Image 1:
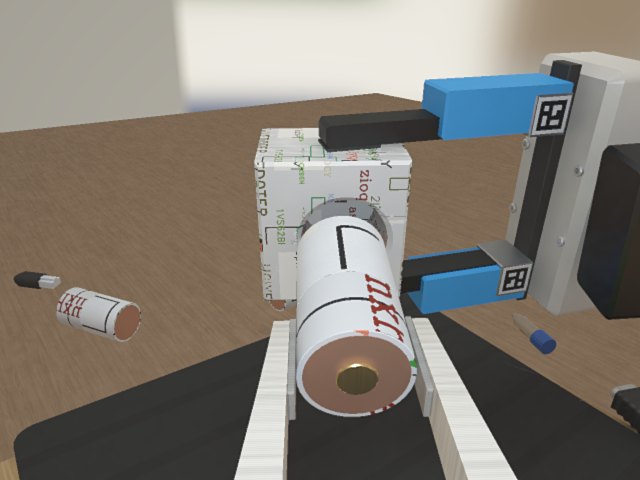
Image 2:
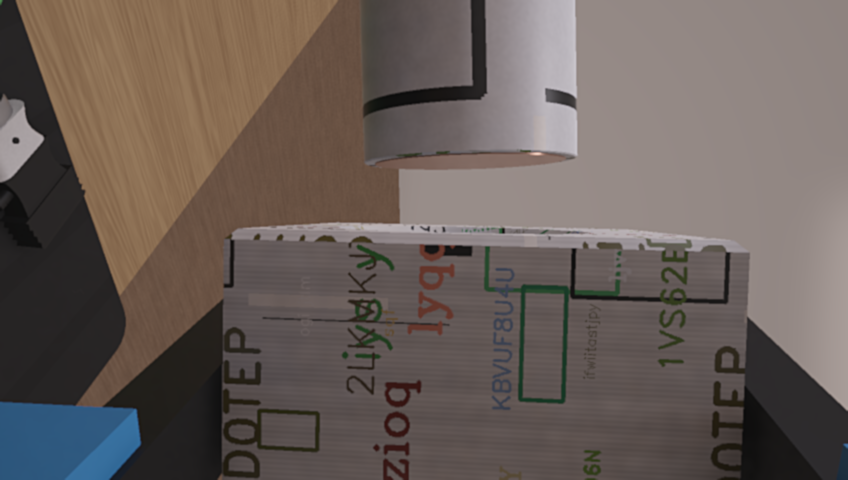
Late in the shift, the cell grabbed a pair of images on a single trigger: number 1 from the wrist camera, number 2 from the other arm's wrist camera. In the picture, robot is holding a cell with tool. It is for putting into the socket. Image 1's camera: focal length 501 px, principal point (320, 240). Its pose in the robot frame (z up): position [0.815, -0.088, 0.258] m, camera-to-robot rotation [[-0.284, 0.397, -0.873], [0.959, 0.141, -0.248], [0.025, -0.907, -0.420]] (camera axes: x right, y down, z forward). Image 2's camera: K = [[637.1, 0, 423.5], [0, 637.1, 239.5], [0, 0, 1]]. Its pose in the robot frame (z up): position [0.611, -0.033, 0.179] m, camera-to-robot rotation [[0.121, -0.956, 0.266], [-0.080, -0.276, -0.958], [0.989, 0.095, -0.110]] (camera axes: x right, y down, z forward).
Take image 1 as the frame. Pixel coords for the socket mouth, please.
(344, 242)

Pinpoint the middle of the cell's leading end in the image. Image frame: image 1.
(340, 253)

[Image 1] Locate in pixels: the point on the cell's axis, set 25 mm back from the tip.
(346, 295)

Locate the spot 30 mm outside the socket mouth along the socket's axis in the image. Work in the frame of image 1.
(351, 284)

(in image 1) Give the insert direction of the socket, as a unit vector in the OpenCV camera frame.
[-0.03, -0.48, 0.88]

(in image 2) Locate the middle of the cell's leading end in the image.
(469, 162)

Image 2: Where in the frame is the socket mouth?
(462, 229)

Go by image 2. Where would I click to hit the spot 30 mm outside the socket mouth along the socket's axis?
(467, 33)

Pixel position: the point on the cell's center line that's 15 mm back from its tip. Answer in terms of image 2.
(467, 66)

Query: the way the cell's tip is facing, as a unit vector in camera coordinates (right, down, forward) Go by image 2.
[0.02, 1.00, 0.04]

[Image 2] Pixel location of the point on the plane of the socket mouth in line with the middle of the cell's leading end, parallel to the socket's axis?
(467, 229)

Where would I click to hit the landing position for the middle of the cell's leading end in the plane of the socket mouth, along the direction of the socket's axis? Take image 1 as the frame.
(339, 240)

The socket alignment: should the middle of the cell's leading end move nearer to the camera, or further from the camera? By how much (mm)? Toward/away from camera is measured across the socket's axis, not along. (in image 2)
2 mm nearer

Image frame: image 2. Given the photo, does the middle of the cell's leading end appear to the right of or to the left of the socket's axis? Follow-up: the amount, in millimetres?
1 mm right

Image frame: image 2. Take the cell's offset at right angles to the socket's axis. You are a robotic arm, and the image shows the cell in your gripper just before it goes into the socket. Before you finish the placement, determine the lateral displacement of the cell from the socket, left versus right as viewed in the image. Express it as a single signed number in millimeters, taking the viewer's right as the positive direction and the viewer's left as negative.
+1 mm
